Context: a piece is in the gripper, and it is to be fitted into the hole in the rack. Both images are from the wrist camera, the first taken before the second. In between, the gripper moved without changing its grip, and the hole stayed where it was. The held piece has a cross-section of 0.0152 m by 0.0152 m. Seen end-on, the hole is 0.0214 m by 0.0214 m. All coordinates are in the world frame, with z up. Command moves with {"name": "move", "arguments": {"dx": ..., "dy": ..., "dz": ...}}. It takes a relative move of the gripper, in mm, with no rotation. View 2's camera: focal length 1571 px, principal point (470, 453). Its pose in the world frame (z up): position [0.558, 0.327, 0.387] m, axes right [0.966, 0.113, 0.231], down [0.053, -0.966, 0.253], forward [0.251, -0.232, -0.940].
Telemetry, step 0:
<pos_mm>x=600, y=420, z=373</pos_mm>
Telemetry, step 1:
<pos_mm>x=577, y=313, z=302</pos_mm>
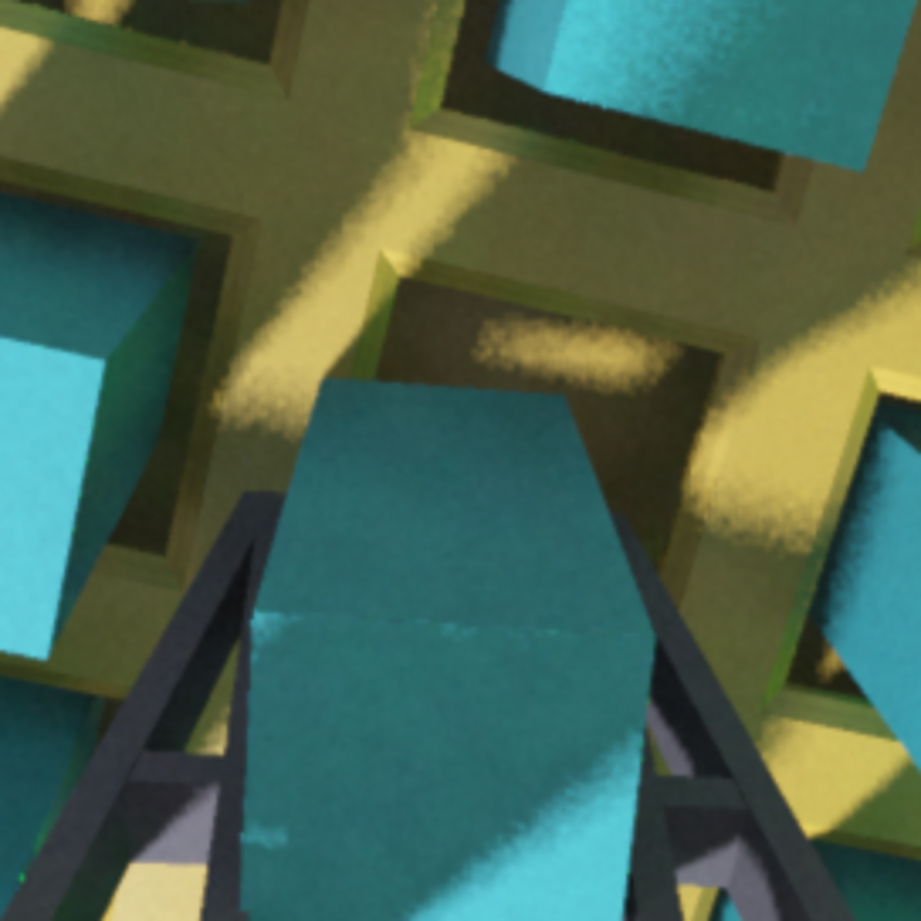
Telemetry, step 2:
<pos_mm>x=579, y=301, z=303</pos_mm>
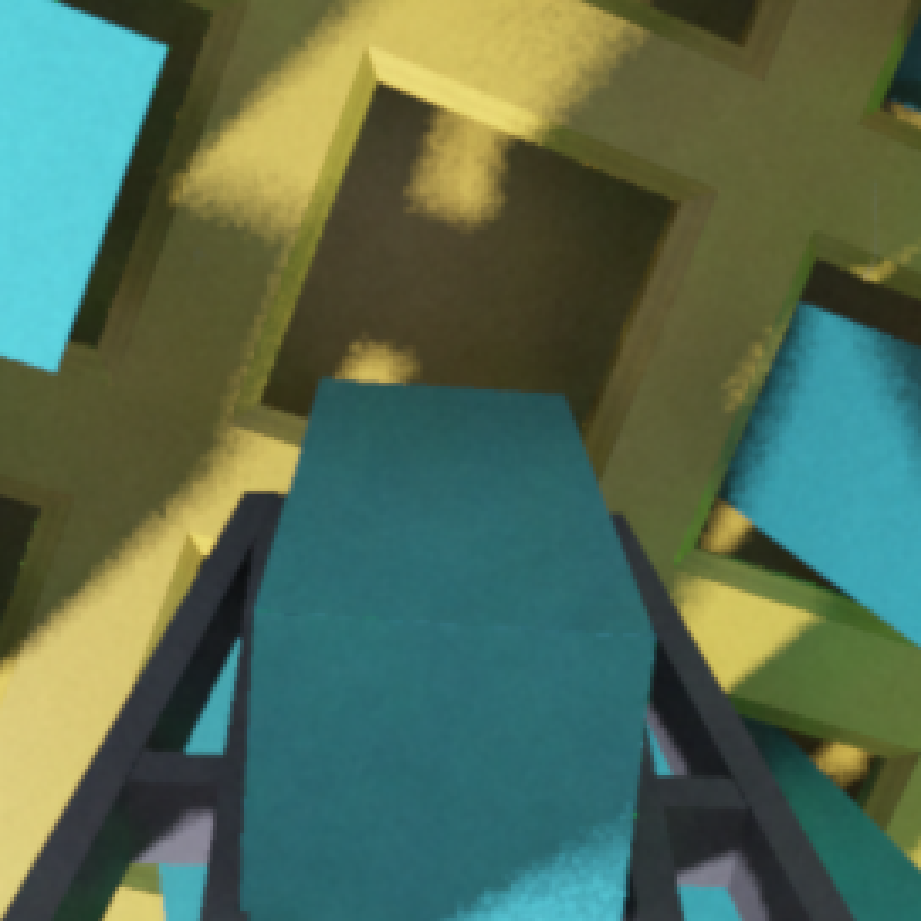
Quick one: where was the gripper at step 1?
x=577, y=313, z=302
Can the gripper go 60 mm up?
{"name": "move", "arguments": {"dx": 0, "dy": 0, "dz": 60}}
